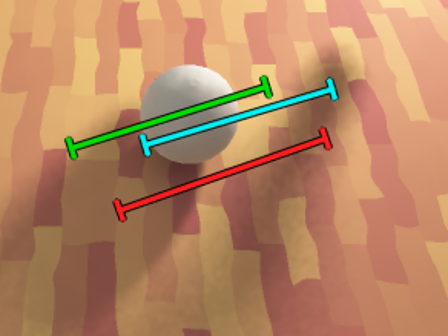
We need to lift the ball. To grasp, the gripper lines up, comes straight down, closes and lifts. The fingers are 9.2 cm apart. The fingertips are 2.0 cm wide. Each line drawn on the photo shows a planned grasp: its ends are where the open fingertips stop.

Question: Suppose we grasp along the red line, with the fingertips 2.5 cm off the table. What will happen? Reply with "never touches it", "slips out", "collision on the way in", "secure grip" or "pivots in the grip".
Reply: never touches it
